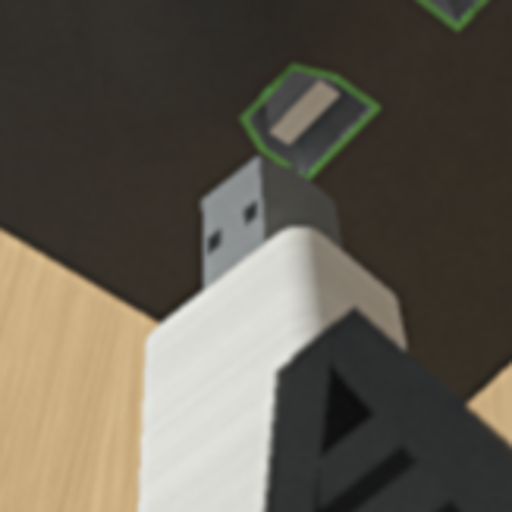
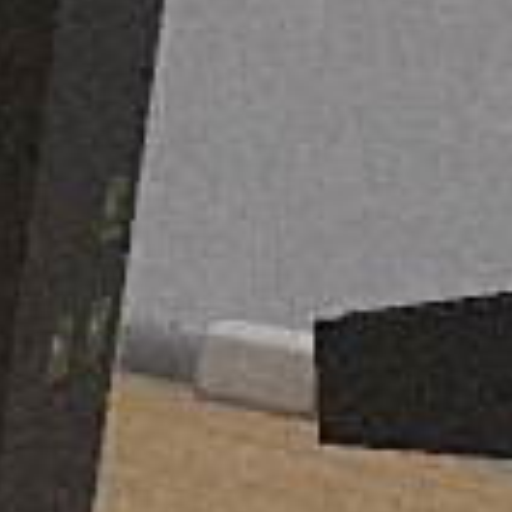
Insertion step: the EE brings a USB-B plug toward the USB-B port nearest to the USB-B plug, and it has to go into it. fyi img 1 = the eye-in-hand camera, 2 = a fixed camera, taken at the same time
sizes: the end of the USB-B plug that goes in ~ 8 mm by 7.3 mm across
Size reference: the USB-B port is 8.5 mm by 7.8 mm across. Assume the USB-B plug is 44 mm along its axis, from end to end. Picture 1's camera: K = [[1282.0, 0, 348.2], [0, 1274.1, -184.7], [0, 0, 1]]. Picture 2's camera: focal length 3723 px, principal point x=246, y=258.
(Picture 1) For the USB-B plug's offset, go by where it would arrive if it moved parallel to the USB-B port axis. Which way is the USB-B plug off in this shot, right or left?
It's off to the left.
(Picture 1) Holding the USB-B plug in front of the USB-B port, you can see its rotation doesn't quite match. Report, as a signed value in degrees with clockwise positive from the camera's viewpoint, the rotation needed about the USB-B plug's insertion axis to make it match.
-6 degrees
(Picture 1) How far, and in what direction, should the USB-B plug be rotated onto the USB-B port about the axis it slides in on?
6 degrees counterclockwise
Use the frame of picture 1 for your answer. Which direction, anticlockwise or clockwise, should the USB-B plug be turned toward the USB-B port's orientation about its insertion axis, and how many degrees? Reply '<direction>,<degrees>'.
anticlockwise,6
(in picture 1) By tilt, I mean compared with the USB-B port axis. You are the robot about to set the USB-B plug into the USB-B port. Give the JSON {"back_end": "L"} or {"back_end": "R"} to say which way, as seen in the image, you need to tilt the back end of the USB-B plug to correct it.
{"back_end": "R"}
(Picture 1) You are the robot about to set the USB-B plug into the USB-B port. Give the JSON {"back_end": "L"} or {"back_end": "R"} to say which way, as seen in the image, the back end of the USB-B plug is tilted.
{"back_end": "L"}
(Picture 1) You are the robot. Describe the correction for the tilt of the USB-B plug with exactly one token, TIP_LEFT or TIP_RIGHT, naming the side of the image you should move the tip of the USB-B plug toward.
TIP_LEFT
